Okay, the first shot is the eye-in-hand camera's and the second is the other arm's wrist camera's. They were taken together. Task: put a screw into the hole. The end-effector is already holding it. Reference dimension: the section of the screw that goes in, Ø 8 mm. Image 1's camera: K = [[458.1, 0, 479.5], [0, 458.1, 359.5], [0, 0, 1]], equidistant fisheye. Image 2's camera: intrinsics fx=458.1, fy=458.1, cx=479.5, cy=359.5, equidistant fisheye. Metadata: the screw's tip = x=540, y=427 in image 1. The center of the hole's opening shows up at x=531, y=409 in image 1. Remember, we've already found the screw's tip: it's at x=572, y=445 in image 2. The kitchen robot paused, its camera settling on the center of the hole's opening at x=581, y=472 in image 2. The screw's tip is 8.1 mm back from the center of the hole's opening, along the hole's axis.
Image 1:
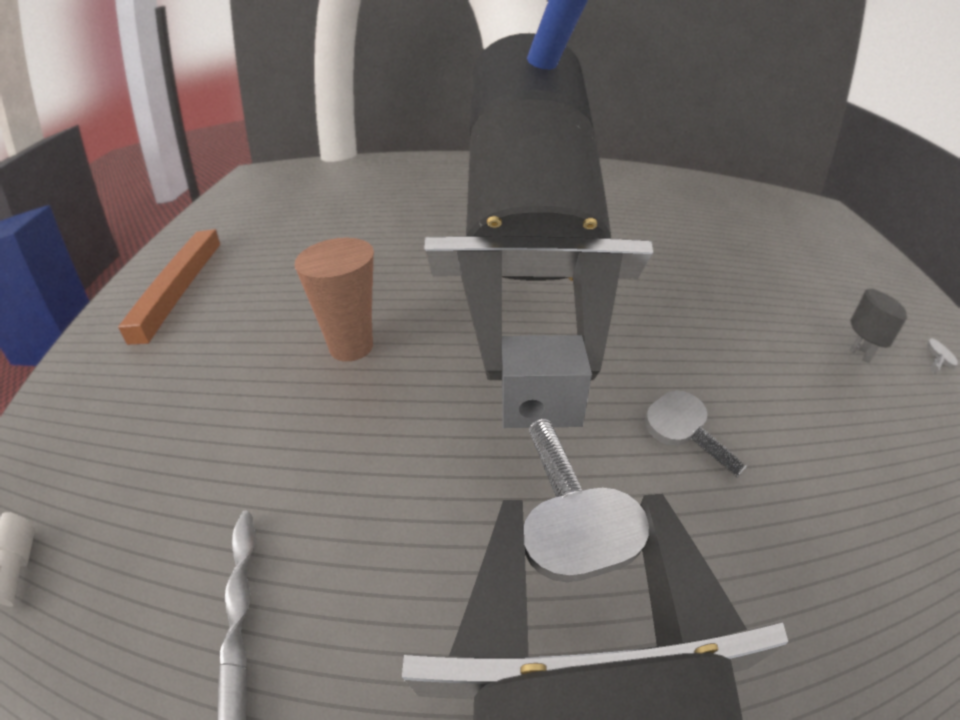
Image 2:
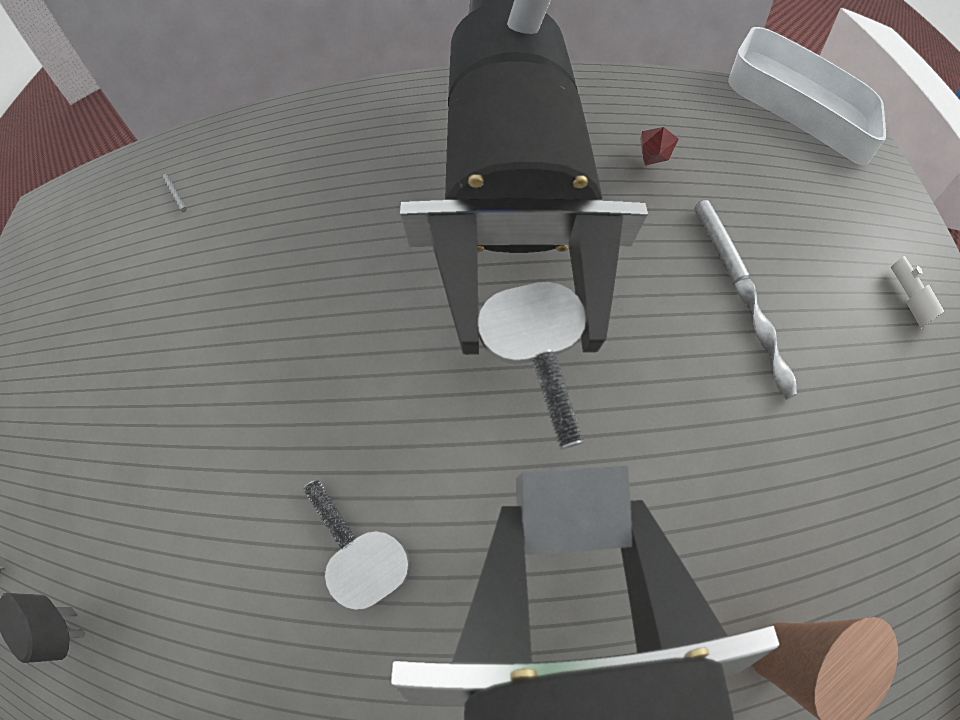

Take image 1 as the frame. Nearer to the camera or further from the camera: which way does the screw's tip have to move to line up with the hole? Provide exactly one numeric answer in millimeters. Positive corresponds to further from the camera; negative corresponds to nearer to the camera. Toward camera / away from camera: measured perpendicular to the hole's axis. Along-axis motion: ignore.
-1

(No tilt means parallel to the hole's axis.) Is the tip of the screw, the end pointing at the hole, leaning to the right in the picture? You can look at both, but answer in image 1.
No

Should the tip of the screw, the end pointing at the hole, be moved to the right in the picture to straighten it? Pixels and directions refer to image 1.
Yes
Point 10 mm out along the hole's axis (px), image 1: x=533, y=430
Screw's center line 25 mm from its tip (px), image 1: x=566, y=487
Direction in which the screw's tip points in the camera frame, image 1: [-0.22, -0.60, 0.77]
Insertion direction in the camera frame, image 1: [0.03, -0.61, 0.79]
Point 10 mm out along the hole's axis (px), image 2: x=579, y=439
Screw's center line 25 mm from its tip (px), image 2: x=547, y=368
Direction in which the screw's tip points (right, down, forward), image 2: [0.26, 0.91, -0.32]
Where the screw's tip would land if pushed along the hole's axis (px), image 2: x=573, y=473
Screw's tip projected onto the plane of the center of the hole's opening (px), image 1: x=538, y=409
